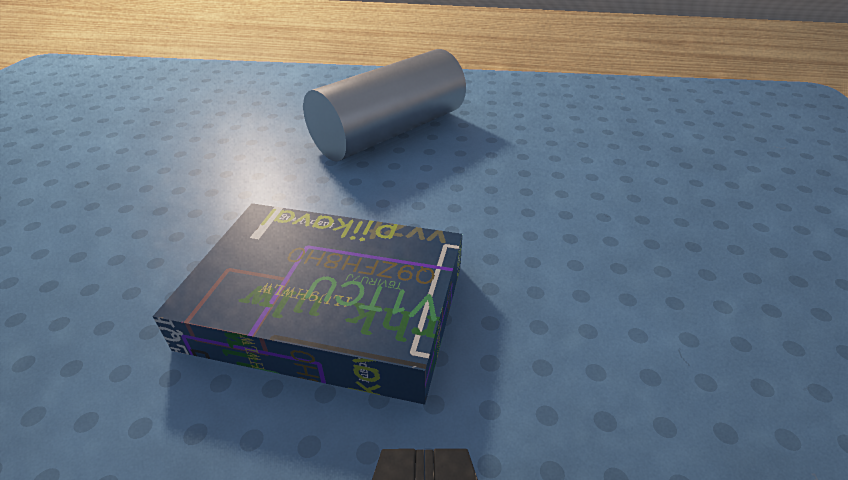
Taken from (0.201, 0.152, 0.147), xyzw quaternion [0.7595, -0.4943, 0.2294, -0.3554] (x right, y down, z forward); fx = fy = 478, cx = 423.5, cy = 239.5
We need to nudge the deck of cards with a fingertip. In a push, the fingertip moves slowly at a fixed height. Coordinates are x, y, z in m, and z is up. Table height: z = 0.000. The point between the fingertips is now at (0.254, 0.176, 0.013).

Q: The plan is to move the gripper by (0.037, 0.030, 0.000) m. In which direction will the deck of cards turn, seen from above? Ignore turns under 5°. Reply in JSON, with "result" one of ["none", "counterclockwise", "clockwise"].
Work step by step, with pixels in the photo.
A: The push goes from (424, 475) to (389, 339).
In the photo, it goes mostly up.
The center of mass is at (325, 289). Projected to the push's height, it's at (324, 282).
The push's line passes right of the center of mass.
Pushing up, right of the center of mass, turns it counterclockwise.
Answer: {"result": "counterclockwise"}
